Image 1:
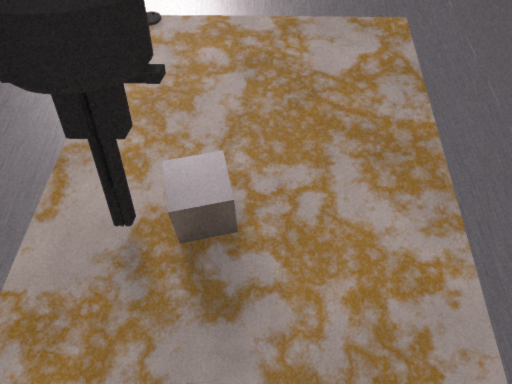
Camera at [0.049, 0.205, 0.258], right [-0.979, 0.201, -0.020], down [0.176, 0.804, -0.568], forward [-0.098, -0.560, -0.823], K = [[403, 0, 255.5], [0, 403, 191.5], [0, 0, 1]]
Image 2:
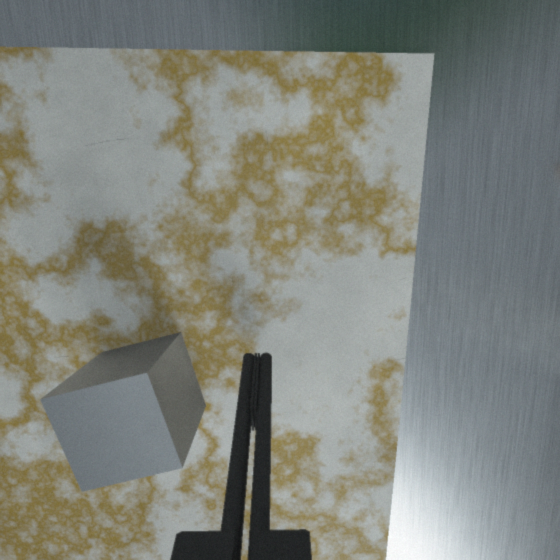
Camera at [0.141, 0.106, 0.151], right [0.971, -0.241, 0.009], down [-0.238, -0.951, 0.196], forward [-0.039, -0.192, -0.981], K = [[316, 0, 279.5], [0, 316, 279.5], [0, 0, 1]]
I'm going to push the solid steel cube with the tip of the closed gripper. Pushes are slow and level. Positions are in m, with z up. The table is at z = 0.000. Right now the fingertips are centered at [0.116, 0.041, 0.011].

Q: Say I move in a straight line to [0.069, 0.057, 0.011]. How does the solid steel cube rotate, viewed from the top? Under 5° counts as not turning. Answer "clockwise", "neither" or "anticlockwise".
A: anticlockwise

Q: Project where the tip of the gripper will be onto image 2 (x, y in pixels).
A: [154, 356]

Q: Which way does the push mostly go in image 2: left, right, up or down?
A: left

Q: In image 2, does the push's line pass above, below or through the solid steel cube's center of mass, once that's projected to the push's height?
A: Above it
